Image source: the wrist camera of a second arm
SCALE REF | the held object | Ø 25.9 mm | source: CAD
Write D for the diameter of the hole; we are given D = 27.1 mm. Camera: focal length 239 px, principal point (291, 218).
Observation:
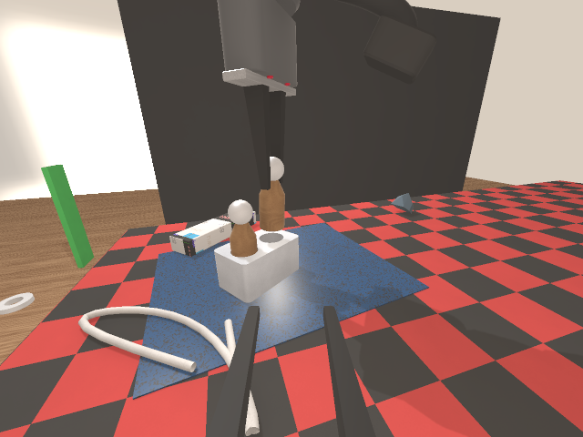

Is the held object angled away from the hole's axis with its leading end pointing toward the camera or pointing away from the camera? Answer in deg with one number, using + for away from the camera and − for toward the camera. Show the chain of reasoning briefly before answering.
If it were straight, the held object would be seen about 68° from end-on
It's seen about 67° from end-on
Its back end leans 68 - 67 = 1° toward the camera, so its leading end points away from the camera
Answer: +1
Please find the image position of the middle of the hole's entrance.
(271, 237)
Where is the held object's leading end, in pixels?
(272, 226)
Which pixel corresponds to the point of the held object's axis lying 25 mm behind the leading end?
(272, 204)
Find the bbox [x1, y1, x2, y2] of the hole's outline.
[259, 232, 283, 242]
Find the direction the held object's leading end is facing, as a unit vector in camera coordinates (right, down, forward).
[-0.03, 0.93, 0.36]
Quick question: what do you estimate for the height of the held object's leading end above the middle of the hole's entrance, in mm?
16.8
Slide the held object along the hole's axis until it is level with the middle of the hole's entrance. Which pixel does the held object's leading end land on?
(272, 241)
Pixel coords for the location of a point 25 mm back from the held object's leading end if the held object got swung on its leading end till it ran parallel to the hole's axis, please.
(270, 203)
